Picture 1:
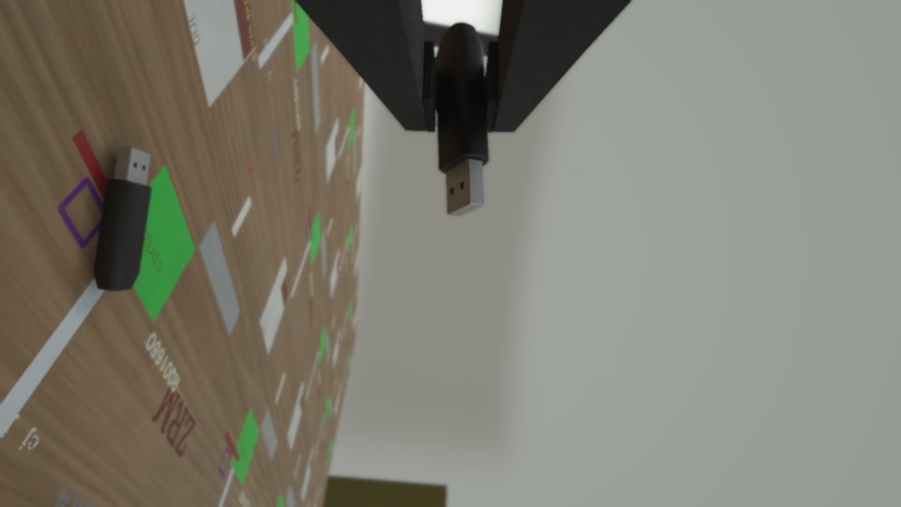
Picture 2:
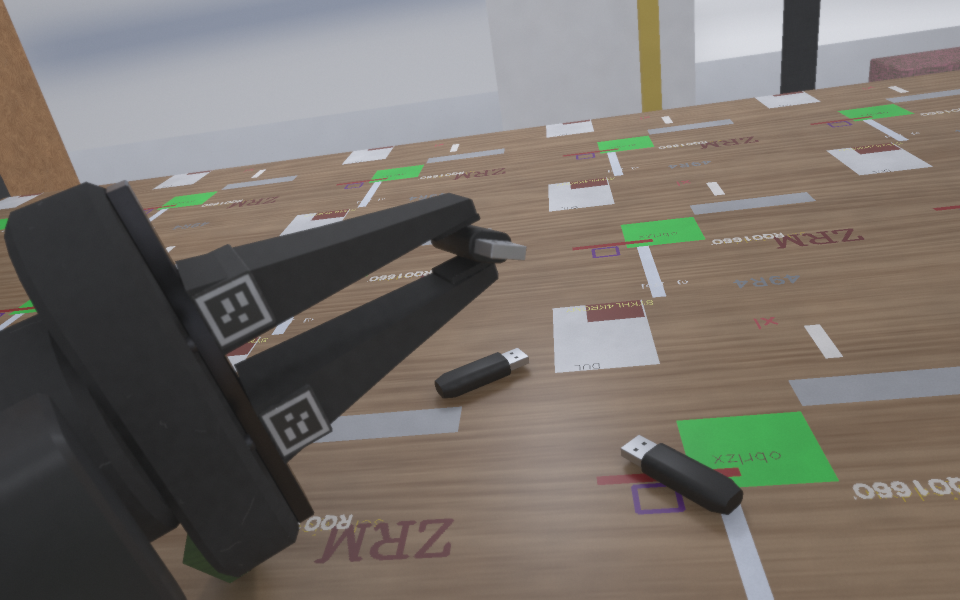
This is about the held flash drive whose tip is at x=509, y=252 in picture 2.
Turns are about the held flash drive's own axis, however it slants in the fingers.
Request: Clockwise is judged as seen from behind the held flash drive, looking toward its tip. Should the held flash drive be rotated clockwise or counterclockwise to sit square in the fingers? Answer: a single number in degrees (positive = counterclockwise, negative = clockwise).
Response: -30.4
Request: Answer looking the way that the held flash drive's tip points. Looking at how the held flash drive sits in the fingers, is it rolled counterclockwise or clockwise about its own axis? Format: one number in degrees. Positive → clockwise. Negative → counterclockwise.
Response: -30.4
